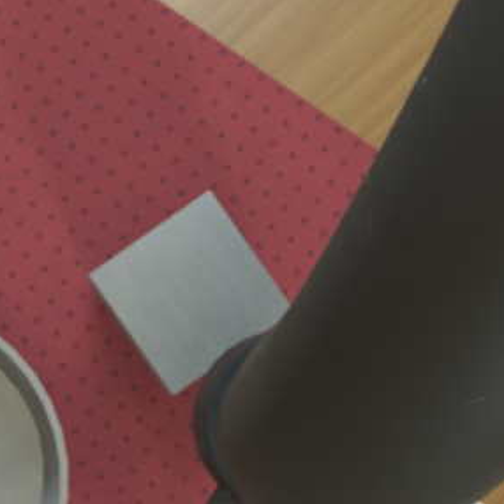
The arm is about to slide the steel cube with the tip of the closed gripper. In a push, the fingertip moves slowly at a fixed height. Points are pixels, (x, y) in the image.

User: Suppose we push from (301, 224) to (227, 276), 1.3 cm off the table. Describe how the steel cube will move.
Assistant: It slides along with almost no turn.
